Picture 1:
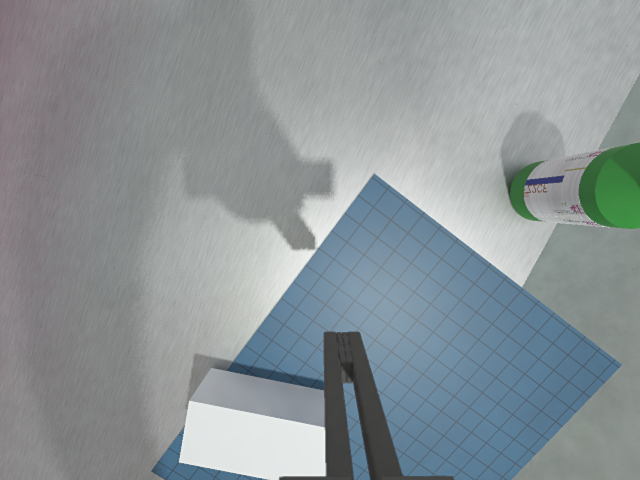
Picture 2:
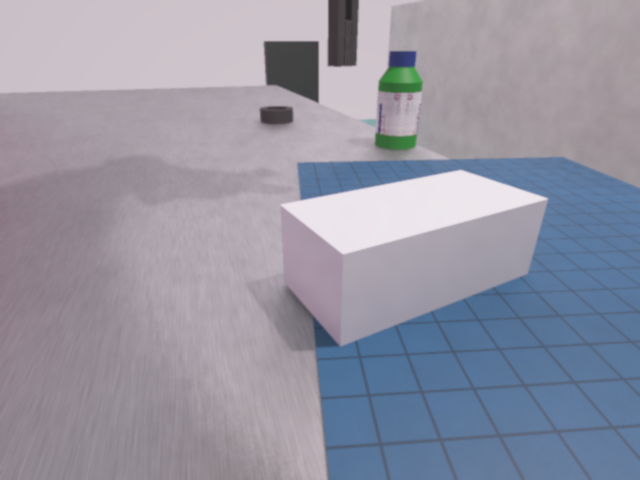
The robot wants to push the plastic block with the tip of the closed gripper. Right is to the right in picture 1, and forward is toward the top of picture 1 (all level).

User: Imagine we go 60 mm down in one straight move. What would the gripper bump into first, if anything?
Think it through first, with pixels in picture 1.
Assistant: Path of the gripper's tip: [341, 340] to [335, 299]
Height above the table: 91 mm to 31 mm
Nothing is in the way.
Answer: Nothing
